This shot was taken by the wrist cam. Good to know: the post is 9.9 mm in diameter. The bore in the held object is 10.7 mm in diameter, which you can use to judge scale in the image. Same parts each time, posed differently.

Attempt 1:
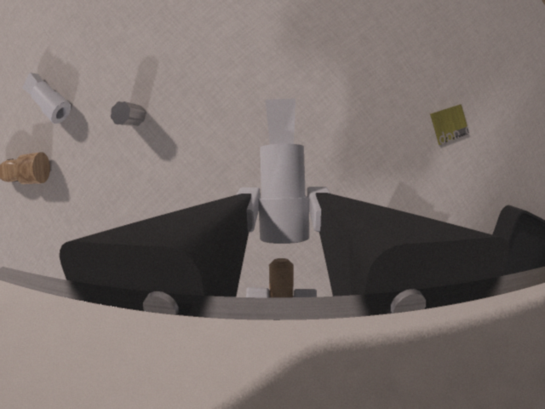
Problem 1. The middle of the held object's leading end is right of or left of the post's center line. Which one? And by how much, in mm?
1 mm right
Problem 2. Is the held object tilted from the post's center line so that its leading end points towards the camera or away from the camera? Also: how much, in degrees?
0 degrees
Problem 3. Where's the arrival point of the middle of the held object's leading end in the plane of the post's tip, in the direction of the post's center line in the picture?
[284, 258]

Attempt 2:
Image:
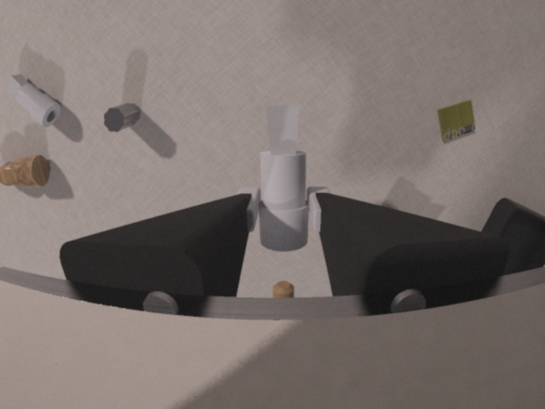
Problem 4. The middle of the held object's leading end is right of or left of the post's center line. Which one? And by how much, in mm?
0 mm
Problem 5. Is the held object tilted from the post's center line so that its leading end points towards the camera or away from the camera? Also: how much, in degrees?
0 degrees
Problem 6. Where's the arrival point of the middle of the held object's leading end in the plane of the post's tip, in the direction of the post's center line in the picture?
[284, 284]

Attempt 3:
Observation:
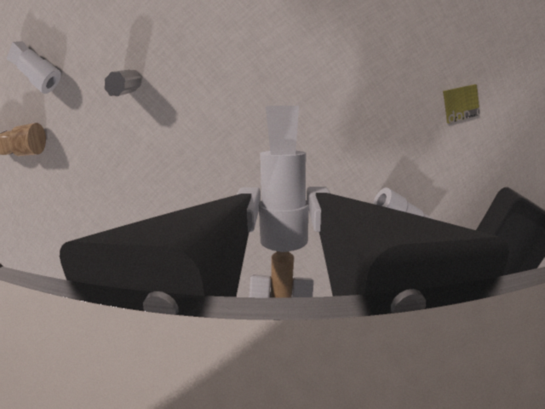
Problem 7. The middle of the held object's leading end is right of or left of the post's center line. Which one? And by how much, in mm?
0 mm
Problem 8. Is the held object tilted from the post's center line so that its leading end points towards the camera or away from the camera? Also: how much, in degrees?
2 degrees towards
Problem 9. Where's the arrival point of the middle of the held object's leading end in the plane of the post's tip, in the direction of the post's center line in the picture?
[283, 253]
